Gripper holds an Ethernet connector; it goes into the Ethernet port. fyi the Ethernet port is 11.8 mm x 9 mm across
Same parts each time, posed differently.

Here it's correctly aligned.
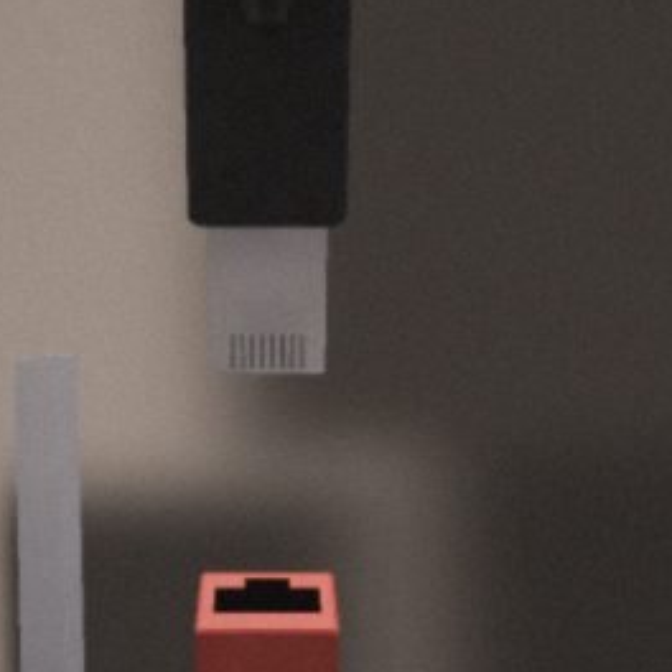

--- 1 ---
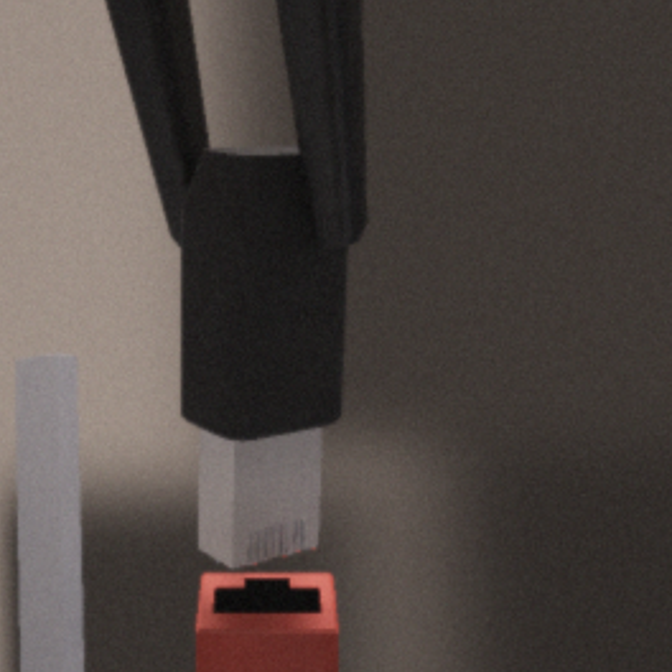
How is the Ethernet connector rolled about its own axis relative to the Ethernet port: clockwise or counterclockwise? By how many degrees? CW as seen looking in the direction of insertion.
Counterclockwise, 35.9°
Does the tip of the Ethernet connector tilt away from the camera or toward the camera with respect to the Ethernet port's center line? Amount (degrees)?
Toward, 1.2°
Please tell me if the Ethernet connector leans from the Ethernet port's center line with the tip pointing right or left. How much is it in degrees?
Left, 1.2°
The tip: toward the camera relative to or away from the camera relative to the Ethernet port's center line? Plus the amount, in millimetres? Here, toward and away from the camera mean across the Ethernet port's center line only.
Away, 3 mm
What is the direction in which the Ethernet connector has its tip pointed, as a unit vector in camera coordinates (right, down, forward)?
[-0.02, 0.95, 0.30]

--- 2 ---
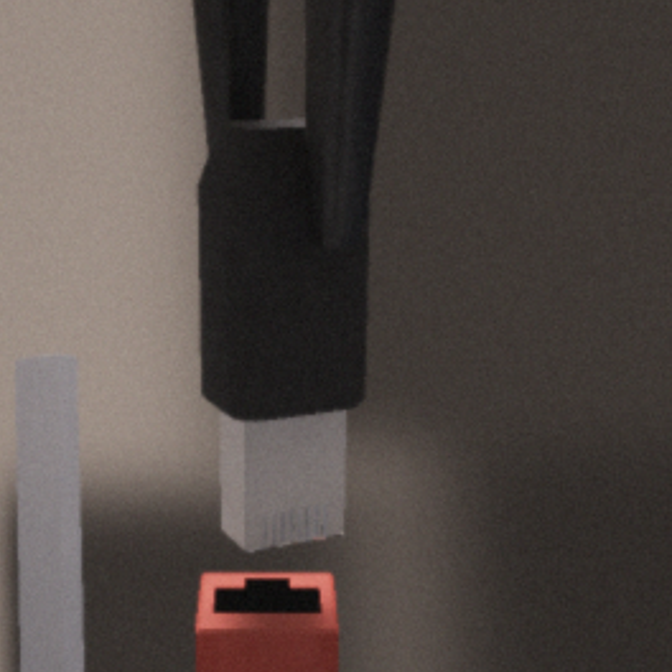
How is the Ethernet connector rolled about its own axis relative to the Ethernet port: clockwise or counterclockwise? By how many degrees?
Counterclockwise, 23.9°
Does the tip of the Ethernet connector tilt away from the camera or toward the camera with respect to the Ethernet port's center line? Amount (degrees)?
0.0°
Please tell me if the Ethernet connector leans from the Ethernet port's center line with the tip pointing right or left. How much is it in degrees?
0.0°
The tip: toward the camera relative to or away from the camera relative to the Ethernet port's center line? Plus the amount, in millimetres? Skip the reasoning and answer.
Away, 1 mm
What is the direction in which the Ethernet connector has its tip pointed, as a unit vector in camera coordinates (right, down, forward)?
[0.00, 0.95, 0.32]

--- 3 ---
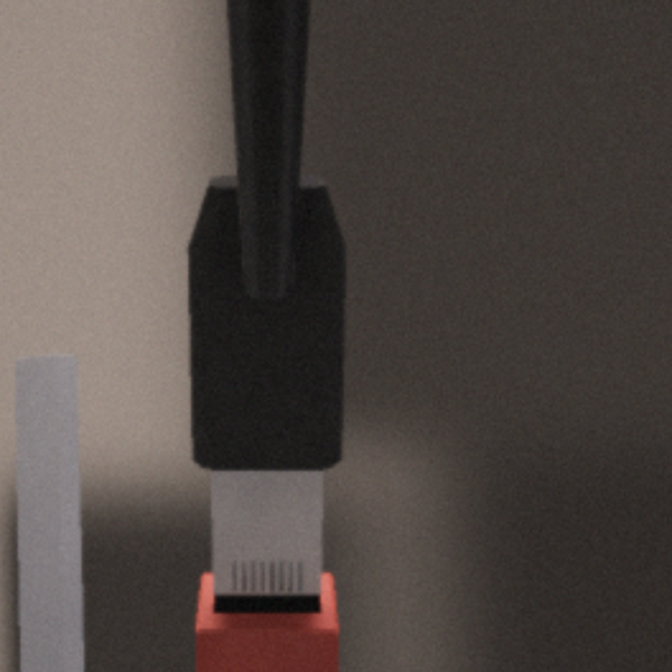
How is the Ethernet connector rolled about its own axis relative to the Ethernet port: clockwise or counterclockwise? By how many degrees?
0.0°
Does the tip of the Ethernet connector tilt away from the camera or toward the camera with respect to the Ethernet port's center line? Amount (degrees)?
0.0°
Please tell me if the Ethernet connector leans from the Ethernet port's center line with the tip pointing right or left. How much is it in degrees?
0.0°
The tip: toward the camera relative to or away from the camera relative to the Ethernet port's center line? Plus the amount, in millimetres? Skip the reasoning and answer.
0 mm
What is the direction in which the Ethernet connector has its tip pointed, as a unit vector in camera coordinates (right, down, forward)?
[0.00, 0.95, 0.32]

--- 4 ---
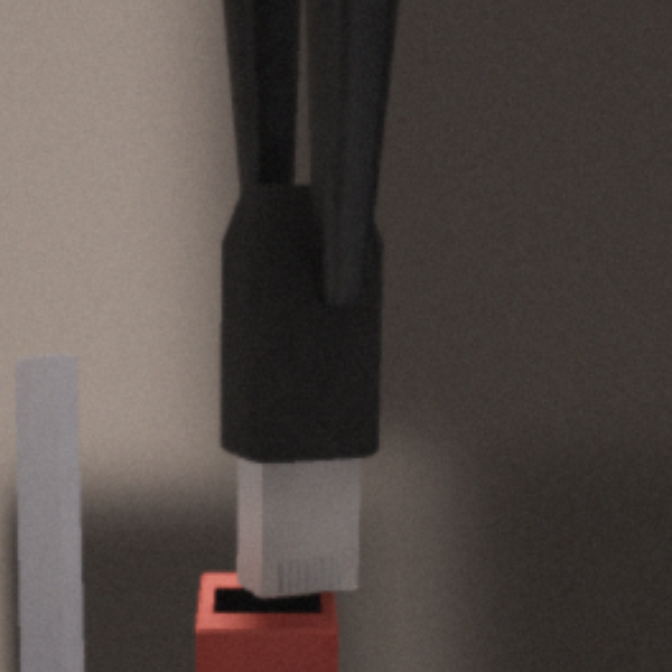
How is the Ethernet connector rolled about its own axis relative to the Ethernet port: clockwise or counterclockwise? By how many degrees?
Counterclockwise, 24.0°
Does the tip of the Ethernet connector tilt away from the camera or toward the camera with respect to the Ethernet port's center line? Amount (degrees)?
Toward, 9.8°
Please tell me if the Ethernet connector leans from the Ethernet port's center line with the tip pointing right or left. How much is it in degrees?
Left, 0.5°
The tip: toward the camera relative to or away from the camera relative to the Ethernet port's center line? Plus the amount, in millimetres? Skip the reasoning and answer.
Away, 1 mm
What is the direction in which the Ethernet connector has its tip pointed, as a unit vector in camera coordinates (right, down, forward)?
[-0.01, 0.99, 0.15]
